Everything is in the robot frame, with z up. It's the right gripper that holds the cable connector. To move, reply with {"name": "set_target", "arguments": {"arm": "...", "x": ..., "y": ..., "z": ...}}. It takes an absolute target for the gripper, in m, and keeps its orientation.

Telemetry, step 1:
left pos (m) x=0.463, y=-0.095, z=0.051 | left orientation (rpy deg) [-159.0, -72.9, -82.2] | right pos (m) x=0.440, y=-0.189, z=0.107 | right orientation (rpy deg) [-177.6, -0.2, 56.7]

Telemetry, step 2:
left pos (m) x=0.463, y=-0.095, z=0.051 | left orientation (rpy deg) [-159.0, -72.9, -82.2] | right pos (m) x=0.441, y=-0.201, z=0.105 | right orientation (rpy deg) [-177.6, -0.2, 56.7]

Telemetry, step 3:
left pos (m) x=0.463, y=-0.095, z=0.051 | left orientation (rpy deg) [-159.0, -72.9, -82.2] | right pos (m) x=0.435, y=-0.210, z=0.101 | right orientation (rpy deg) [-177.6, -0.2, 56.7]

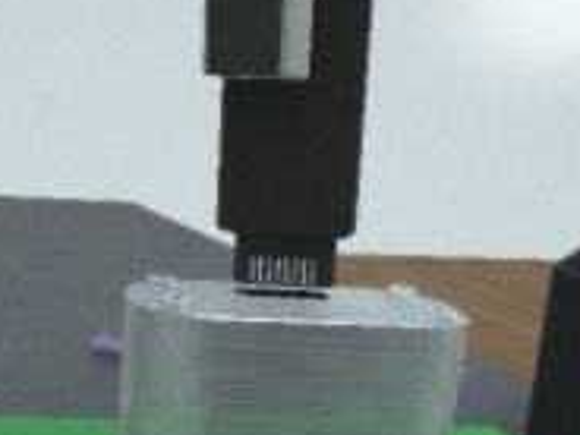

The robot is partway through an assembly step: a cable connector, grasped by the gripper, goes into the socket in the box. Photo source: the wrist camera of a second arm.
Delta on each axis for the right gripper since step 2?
x=-0.006, y=-0.009, z=-0.004
